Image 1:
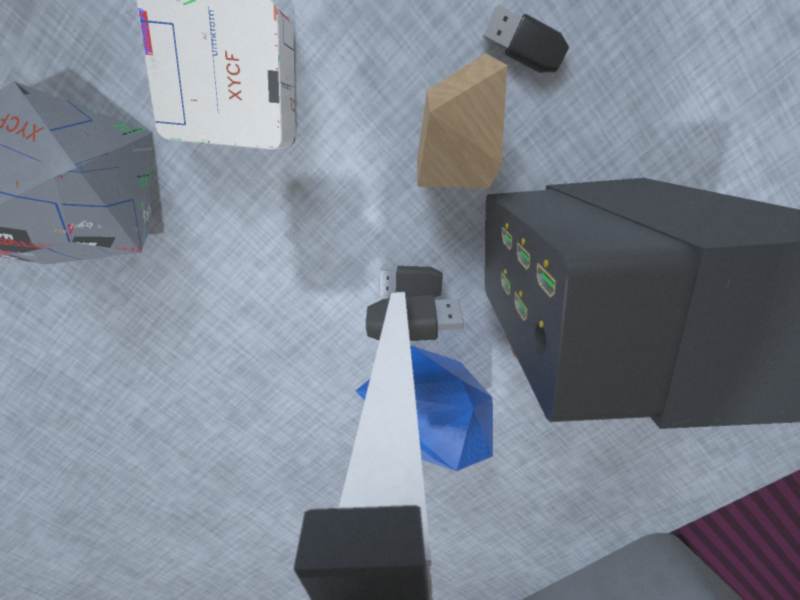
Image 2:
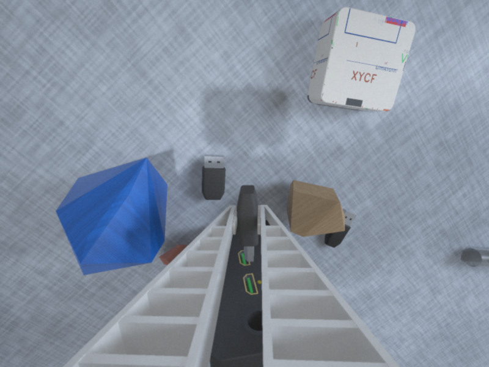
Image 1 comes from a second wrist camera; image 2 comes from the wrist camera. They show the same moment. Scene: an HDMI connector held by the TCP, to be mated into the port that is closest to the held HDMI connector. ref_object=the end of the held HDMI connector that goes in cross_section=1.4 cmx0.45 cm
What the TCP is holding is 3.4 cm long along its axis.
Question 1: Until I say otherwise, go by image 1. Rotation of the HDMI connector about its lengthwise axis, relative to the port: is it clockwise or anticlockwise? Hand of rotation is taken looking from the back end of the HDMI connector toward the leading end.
Clockwise
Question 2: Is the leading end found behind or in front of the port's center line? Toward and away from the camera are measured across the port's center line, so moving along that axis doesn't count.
In front
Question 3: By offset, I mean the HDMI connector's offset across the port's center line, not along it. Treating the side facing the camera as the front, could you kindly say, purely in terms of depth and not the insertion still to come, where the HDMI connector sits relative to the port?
In front of it
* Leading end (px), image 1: [461, 315]
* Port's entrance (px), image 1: [520, 307]
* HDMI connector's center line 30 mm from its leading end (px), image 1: [377, 320]
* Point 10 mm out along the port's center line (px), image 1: [492, 309]
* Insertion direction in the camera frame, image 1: [1.00, -0.06, -0.05]
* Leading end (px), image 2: [249, 252]
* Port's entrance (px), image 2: [249, 283]
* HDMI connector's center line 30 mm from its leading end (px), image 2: [247, 196]
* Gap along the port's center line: 21.5 mm
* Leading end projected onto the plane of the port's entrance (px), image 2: [250, 287]
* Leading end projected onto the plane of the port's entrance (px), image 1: [522, 311]
